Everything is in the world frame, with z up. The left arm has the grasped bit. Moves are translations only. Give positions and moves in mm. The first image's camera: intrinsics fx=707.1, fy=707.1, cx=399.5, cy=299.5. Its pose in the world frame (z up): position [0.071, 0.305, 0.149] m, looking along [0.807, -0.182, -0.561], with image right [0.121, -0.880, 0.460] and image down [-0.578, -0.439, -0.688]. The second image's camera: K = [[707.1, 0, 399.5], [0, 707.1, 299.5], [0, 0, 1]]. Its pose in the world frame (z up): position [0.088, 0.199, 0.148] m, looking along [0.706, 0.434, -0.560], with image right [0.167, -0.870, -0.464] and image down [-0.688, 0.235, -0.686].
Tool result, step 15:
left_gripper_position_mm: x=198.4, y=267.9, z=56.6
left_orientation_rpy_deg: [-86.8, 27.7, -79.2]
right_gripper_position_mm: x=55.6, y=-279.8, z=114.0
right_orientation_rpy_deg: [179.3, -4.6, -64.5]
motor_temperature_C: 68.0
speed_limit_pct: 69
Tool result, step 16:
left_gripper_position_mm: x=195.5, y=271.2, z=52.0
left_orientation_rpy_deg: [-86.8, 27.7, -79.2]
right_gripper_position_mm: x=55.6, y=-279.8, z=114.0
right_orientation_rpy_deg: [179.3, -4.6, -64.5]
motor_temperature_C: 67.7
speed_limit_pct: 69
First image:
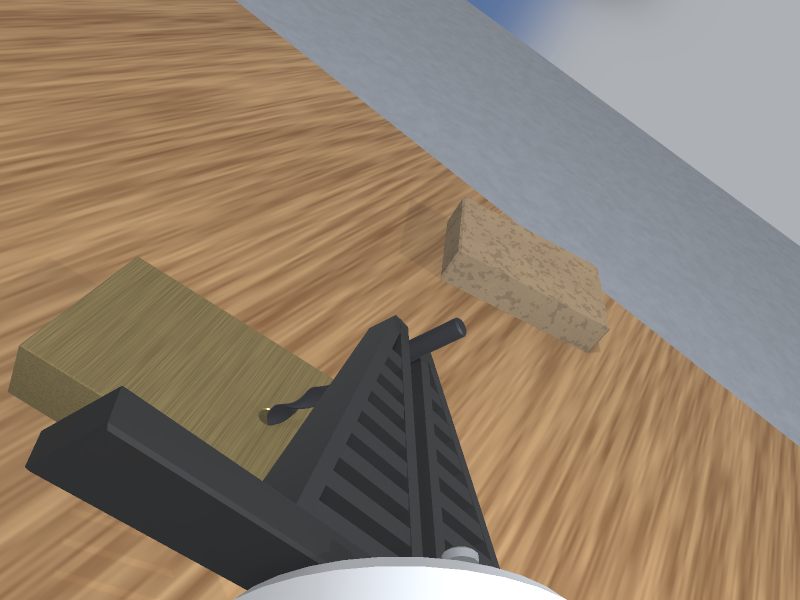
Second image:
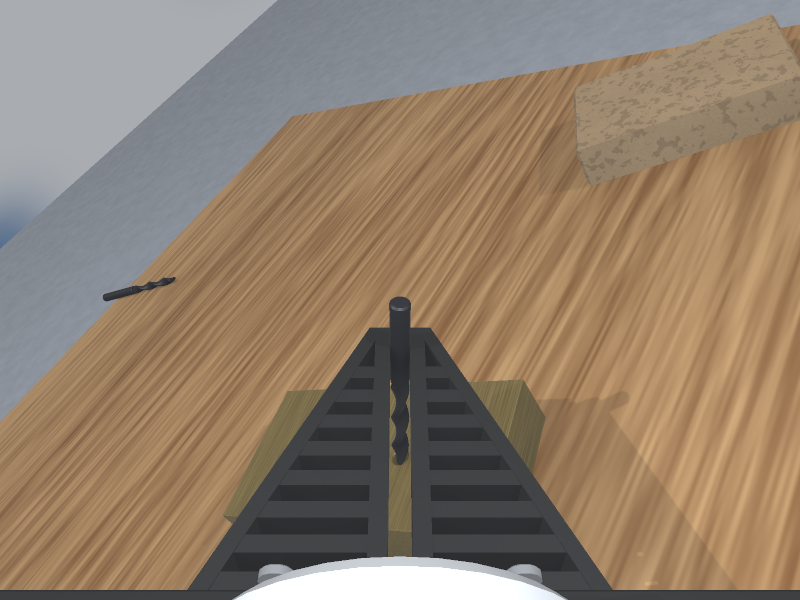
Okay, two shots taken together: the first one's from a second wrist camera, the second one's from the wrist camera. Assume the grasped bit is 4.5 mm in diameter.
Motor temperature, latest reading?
67.7 C
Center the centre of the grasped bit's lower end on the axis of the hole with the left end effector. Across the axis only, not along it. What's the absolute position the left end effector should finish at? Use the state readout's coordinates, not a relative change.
x=196.2, y=271.5, z=52.0
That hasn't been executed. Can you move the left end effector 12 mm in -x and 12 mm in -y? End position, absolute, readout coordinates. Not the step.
x=183.5, y=259.2, z=52.0
